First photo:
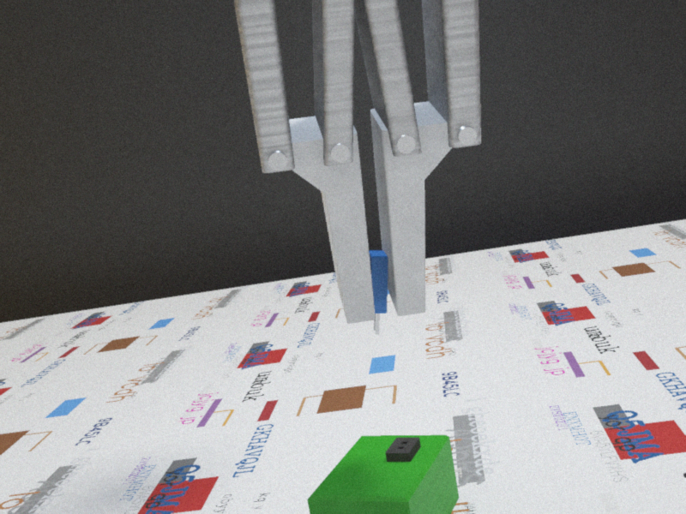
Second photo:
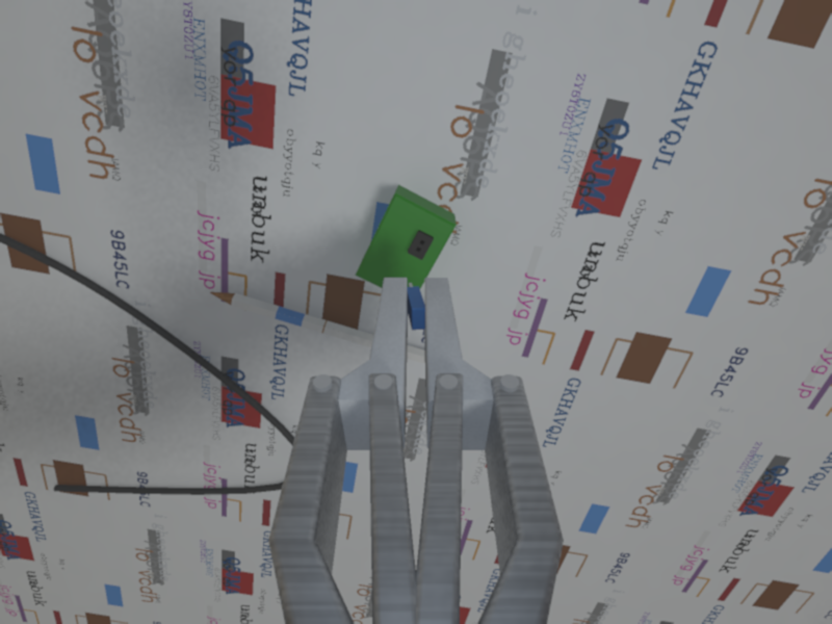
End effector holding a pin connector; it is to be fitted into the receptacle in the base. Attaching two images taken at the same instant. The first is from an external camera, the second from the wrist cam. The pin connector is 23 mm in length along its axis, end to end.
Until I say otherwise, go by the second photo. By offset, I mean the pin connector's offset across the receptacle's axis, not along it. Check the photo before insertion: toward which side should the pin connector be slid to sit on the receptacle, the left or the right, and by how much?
The right, 2 mm
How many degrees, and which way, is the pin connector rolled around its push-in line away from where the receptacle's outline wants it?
27.1° counterclockwise.
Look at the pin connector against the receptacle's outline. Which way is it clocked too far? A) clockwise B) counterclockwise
B
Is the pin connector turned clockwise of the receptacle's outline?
No.
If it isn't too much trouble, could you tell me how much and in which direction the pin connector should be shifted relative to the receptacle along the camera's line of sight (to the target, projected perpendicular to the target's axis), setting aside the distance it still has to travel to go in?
5 mm toward the camera
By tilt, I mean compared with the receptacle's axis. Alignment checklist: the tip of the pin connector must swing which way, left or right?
right
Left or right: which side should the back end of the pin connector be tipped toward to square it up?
Left
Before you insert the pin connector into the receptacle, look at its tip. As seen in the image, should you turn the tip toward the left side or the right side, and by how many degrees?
The right side, 10.6 degrees
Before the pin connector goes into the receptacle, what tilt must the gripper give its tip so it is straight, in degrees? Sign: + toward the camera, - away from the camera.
-2.6°
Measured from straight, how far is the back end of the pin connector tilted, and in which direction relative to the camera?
2.6°, away from the camera
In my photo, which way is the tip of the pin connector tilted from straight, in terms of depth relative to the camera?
Toward the camera
